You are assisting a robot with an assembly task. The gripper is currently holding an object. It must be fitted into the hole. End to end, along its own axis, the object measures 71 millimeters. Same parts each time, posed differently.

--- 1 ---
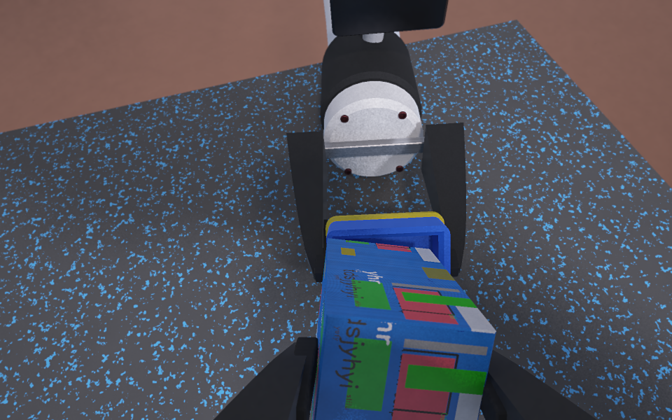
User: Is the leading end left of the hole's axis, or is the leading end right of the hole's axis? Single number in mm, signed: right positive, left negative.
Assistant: -8
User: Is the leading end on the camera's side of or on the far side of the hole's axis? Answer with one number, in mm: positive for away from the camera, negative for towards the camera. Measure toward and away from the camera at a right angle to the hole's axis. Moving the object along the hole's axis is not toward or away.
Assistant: -3
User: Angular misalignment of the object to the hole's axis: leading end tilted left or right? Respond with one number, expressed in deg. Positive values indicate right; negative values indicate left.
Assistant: -3
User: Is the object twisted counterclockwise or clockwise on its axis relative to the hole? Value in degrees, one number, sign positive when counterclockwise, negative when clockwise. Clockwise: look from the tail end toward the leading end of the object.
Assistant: -10
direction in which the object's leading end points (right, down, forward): [-0.02, -0.20, 0.98]

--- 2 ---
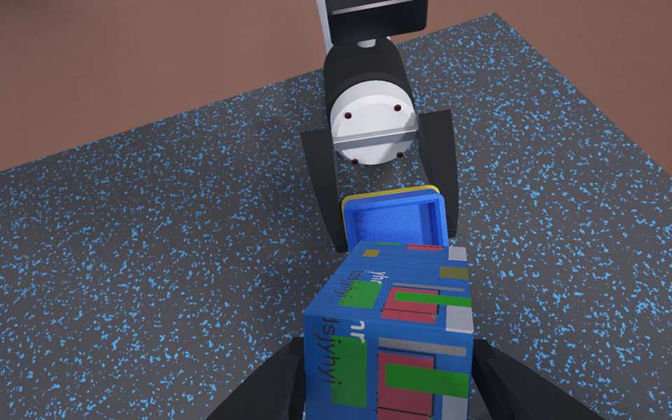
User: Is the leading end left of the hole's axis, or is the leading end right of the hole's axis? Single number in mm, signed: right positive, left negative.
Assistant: -2
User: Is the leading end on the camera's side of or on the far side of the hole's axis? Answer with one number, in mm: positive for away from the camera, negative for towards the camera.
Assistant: 3
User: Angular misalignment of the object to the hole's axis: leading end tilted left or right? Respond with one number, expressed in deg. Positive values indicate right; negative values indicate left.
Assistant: 12
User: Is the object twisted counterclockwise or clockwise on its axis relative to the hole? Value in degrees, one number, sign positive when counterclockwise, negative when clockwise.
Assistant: -8
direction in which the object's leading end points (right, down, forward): [0.26, -0.19, 0.95]

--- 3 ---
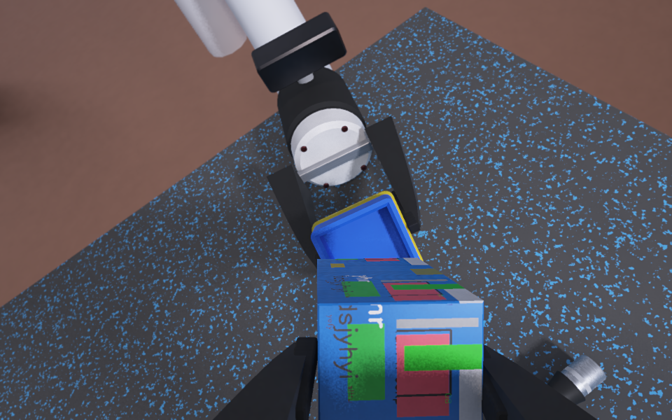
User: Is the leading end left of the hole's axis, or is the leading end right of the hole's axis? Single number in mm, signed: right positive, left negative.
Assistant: -2
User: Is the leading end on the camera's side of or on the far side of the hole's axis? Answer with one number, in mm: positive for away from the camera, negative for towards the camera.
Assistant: 1
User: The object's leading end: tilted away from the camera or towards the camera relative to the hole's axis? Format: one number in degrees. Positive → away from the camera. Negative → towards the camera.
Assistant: 7
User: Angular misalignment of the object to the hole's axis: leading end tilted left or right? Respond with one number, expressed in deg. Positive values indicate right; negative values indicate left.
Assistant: -6
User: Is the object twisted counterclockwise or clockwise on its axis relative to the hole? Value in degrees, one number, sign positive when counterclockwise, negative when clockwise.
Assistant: -25
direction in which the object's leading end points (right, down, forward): [-0.05, -0.04, 1.00]

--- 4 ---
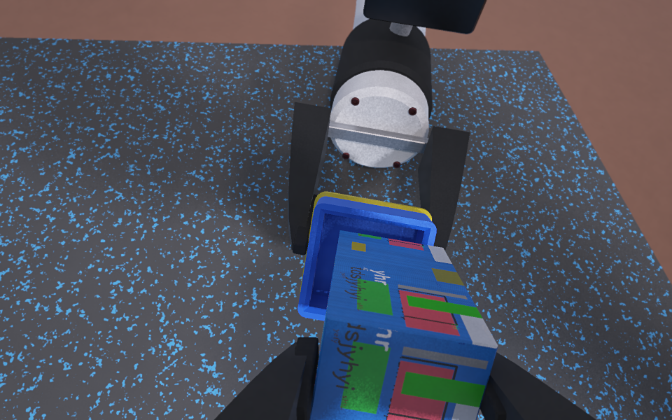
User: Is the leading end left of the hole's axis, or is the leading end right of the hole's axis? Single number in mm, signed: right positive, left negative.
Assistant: 6
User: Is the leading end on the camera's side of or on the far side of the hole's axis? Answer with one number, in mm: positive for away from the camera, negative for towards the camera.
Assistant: 4
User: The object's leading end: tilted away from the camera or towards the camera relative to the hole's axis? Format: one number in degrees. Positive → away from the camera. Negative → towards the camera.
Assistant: -3
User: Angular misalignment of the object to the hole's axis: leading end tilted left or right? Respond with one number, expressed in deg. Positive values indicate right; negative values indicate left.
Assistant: 1
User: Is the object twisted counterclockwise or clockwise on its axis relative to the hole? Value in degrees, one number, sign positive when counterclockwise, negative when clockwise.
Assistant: 0
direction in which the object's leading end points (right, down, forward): [0.06, -0.25, 0.97]

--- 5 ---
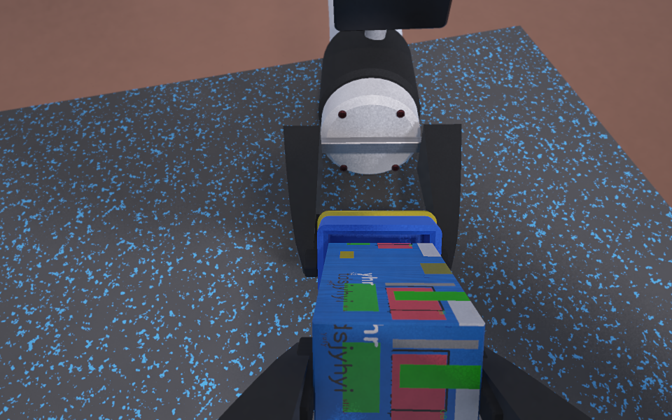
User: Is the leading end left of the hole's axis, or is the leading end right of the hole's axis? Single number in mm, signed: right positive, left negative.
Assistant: 0
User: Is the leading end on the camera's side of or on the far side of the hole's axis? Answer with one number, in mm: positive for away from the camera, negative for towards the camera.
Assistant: 0
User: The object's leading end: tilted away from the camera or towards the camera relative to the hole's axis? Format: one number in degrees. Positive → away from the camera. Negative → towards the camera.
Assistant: 0
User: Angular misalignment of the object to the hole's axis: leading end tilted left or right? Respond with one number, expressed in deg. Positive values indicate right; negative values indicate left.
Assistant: 0
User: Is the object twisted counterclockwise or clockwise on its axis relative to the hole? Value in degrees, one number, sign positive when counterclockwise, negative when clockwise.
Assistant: 0
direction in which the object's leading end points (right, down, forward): [0.04, -0.20, 0.98]

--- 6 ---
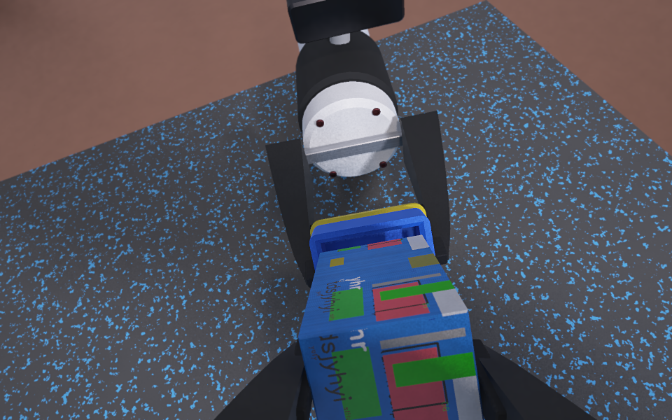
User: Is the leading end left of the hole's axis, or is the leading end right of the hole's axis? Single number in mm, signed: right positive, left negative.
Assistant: 0
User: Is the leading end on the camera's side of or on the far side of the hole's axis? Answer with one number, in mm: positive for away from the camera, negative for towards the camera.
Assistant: 0
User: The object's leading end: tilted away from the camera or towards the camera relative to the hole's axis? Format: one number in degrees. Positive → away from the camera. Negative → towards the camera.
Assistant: 0
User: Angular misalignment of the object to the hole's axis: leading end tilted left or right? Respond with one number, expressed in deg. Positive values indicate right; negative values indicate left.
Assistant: 0
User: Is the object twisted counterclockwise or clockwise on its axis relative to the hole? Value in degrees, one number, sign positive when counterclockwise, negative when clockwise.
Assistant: 0
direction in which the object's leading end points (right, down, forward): [0.04, -0.20, 0.98]

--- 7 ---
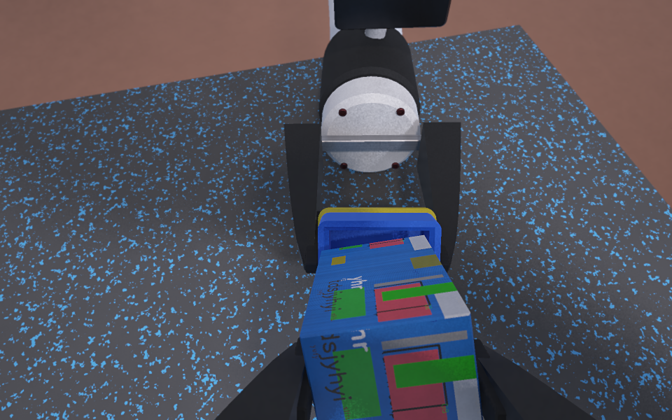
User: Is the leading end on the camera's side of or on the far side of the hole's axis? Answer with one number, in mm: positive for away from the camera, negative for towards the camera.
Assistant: 1
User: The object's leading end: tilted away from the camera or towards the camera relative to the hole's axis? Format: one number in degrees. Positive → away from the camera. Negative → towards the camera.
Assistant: 0
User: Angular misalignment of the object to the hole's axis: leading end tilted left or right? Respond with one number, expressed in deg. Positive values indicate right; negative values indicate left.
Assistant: 0
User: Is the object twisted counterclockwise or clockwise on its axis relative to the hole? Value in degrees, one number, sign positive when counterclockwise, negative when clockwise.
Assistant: 9
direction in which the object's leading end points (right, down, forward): [0.04, -0.21, 0.98]

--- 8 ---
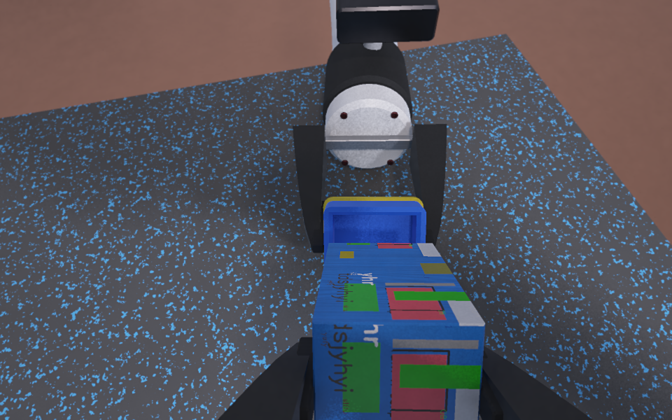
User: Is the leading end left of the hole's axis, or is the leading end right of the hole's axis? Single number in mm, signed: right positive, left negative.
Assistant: 0
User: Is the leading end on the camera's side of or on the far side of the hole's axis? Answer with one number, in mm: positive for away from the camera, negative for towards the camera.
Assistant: 0
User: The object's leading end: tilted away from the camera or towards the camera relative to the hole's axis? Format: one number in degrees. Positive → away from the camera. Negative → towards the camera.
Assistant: 0
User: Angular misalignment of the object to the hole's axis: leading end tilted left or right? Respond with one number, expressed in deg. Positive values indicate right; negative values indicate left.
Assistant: 0
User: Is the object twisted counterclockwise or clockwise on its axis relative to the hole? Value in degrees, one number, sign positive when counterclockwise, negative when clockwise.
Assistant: 0
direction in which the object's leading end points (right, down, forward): [0.04, -0.20, 0.98]
